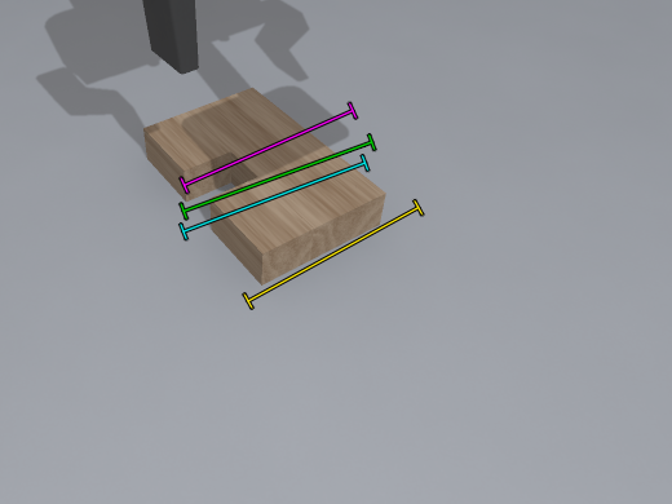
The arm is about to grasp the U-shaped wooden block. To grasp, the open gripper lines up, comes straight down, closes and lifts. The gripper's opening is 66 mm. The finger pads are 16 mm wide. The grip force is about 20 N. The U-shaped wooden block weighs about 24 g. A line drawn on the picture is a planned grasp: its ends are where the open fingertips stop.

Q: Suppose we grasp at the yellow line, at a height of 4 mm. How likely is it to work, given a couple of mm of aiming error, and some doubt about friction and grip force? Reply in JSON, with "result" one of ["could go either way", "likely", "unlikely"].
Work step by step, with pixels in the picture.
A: Open fingertips: (248, 301) and (418, 207)
Way in: clear.
The fingers overlap it by 9 mm from their tips.
Width at the pads: 45 mm
Once gripped, the pads press on it head-on.
Weight: about 24 g
Center of mass: (259, 173), 35 mm horizontally from the middle of where it's gripped
The pads can hold that.
Answer: {"result": "likely"}
